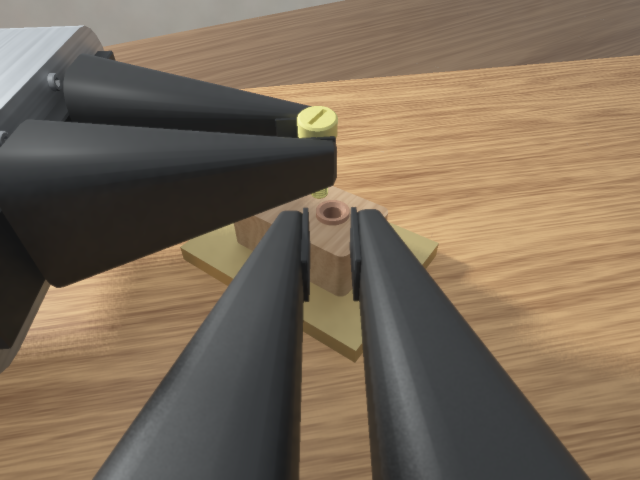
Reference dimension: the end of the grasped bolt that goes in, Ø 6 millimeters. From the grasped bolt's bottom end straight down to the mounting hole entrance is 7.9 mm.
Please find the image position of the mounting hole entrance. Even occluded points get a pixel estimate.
(332, 210)

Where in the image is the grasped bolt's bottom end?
(319, 193)

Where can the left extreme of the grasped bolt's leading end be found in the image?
(310, 193)

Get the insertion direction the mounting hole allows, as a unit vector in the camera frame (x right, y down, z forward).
[0.02, 0.73, 0.68]

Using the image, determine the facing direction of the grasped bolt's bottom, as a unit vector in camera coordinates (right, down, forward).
[0.01, 0.62, 0.79]

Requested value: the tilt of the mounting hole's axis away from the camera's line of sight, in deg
51°

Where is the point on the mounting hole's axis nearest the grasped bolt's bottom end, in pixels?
(332, 191)

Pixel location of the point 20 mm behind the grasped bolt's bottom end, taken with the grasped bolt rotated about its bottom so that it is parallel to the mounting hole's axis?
(318, 139)

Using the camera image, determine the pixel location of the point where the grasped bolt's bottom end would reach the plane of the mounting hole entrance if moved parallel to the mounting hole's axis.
(319, 211)

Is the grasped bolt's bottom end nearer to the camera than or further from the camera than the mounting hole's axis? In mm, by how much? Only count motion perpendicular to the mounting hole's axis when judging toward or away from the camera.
nearer, 1 mm

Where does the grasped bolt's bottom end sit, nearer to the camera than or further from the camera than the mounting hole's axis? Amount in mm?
nearer, 1 mm

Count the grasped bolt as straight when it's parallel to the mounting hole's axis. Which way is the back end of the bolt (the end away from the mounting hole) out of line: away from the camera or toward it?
Toward it

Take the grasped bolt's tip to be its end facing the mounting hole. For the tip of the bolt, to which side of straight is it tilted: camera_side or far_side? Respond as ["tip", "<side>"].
["tip", "far_side"]

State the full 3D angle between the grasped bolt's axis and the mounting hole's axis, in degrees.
9°
